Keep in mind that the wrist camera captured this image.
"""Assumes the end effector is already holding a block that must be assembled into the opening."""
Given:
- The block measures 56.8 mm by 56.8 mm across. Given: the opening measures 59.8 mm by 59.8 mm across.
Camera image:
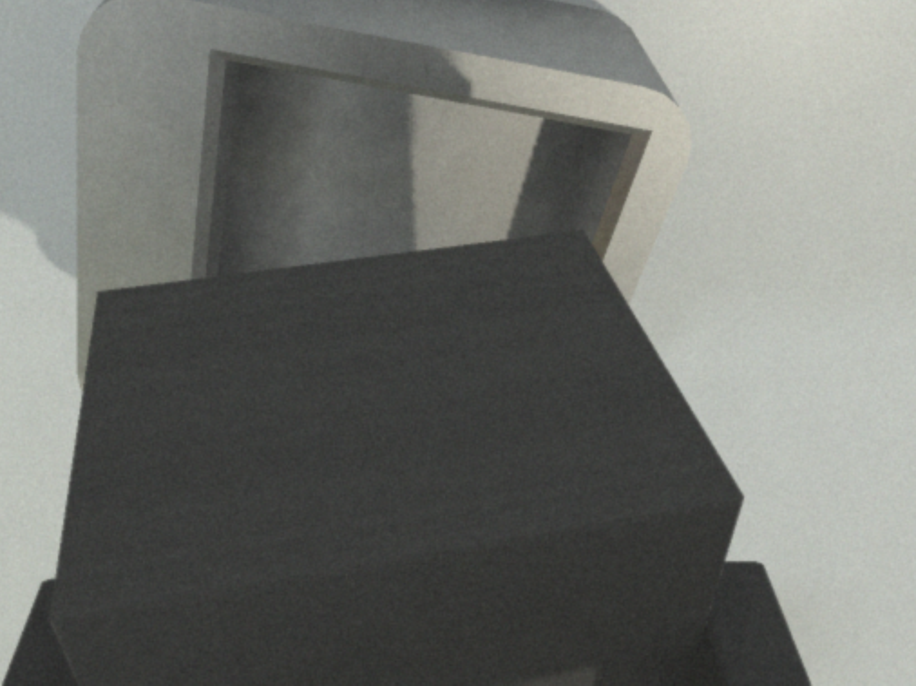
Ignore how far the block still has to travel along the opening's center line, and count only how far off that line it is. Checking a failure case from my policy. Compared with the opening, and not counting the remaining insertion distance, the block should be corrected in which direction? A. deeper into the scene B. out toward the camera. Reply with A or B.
B
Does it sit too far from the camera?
Yes.
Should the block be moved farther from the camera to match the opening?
No
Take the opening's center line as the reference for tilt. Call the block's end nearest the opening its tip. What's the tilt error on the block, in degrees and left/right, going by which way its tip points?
10° left
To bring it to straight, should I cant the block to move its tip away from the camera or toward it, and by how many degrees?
Tip away from the camera, 2°
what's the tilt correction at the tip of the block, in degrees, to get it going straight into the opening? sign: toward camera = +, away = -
-2°
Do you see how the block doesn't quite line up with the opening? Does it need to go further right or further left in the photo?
It needs to go further right.
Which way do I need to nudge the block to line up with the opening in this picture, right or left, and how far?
Right, 4.2 mm
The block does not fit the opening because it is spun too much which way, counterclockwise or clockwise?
counterclockwise
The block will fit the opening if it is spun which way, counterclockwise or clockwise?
clockwise
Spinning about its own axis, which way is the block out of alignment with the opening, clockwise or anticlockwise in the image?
It's out anticlockwise.
